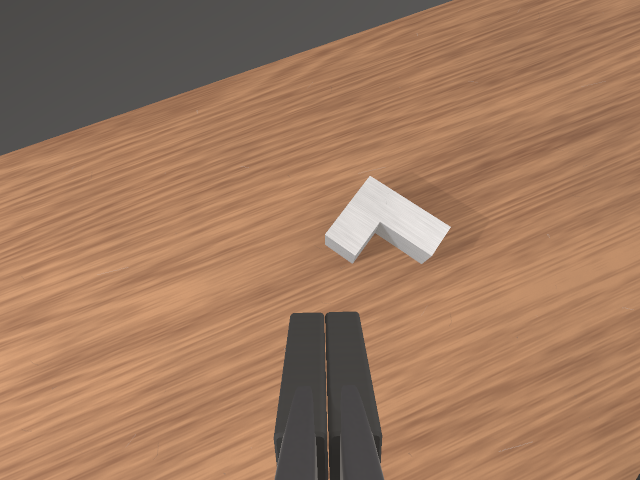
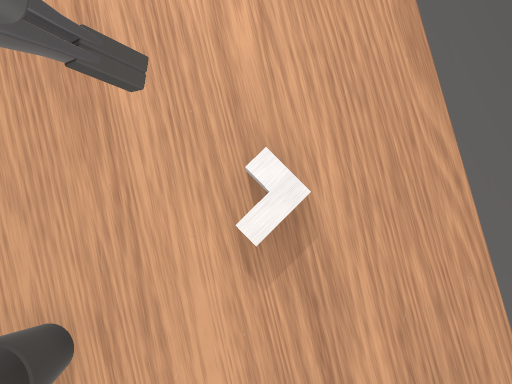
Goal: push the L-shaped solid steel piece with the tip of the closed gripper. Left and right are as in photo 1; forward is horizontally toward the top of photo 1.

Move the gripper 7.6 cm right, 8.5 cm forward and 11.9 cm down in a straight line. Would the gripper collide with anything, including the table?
No.
